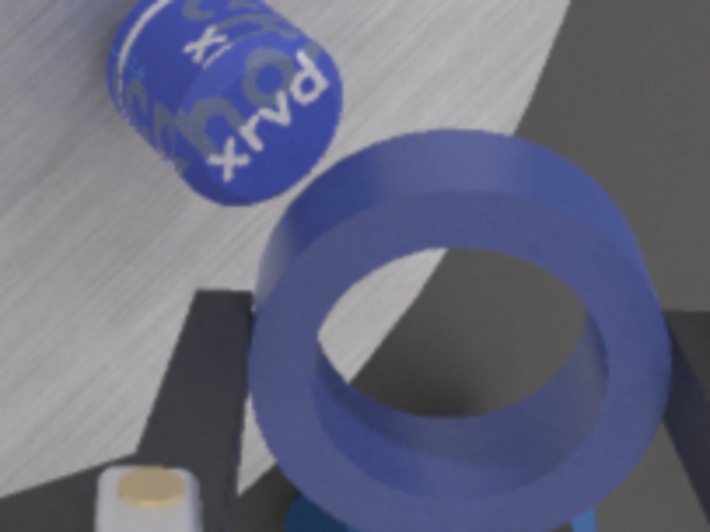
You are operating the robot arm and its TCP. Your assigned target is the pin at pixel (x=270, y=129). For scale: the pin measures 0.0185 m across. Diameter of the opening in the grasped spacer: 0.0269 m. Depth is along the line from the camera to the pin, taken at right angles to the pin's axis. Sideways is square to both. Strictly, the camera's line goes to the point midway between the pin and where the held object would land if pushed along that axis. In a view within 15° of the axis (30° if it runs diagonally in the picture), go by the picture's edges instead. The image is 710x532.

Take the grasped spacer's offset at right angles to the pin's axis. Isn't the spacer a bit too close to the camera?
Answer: No
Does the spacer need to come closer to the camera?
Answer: Yes.
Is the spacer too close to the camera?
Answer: No.
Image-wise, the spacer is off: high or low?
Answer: Low
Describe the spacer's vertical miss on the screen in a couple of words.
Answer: Too far down
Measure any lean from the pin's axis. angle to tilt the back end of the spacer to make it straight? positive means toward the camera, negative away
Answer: -24°
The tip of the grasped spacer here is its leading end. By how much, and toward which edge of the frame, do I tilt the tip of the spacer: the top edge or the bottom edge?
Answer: 20° toward the bottom edge
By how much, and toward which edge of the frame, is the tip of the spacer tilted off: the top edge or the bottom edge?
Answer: 20° toward the top edge
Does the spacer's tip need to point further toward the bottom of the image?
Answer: Yes
